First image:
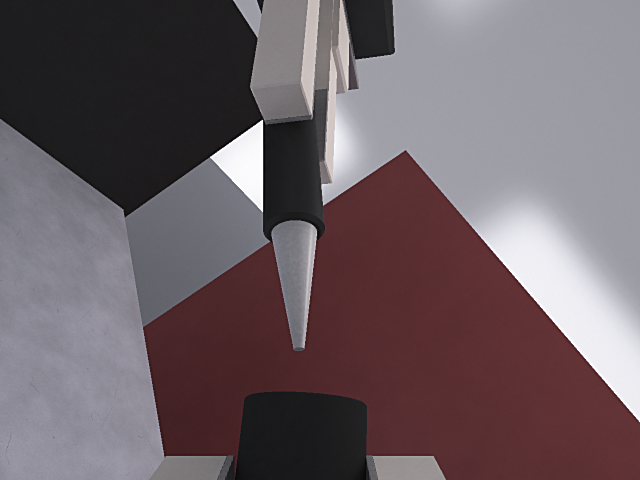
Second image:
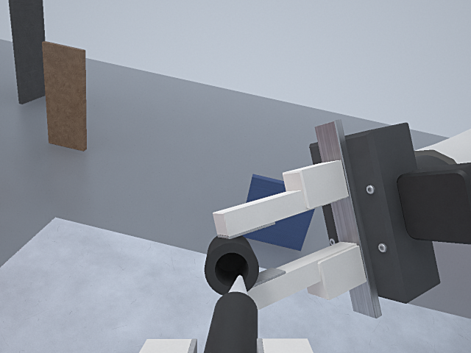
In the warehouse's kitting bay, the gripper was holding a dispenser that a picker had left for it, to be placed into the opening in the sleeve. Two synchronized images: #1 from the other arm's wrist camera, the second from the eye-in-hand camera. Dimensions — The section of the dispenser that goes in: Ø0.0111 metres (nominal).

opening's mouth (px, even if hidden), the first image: (305, 401)
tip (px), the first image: (299, 349)
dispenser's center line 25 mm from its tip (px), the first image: (294, 248)
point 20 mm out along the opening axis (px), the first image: (311, 308)
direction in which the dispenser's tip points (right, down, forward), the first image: [0.06, 0.83, -0.55]
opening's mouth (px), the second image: (231, 269)
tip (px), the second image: (240, 277)
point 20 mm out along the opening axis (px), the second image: (233, 281)
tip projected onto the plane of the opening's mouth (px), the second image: (238, 272)
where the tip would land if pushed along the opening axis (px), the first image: (295, 399)
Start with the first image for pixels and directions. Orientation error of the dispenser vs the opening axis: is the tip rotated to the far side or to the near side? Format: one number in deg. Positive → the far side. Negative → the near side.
-8
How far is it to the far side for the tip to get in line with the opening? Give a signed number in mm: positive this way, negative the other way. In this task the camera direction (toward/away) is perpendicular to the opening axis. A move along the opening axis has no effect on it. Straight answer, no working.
2.7
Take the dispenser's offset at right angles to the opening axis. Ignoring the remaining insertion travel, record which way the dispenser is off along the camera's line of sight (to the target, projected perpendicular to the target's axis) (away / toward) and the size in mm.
Toward, 2.7 mm
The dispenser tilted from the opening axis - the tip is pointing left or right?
right
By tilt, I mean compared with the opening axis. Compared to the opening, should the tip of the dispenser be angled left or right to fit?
Left.
